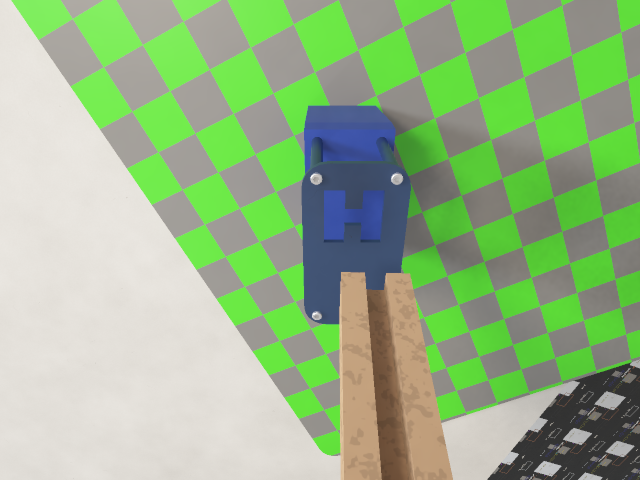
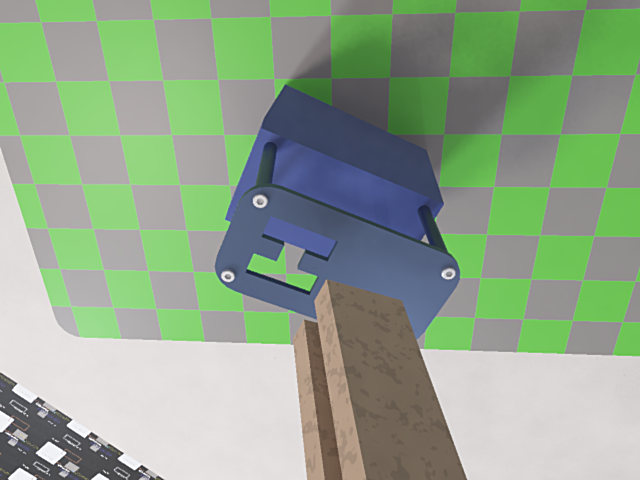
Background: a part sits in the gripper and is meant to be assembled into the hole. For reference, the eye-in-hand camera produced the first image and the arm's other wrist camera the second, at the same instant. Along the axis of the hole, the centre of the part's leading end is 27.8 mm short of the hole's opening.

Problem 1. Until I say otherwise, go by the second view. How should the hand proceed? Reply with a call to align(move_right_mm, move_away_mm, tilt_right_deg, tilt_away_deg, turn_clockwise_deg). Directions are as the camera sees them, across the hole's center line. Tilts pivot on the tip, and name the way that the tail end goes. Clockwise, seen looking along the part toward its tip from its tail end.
align(-15.6, -1.4, -6, -5, 0)
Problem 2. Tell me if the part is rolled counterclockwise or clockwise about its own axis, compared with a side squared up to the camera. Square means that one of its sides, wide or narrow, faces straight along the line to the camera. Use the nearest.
clockwise
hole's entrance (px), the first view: (353, 217)
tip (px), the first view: (372, 294)
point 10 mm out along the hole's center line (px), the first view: (355, 230)
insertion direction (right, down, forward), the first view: [0.00, -0.51, 0.86]
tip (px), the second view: (345, 316)
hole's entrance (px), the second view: (290, 257)
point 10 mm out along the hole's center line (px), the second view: (289, 275)
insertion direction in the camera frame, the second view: [0.00, -0.51, 0.86]
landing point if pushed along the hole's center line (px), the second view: (341, 260)
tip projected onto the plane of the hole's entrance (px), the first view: (364, 250)
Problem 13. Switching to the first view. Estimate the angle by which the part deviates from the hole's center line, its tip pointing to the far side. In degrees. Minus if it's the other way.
-7
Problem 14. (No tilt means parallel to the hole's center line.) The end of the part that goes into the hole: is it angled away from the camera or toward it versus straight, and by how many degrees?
Toward the camera, 7°
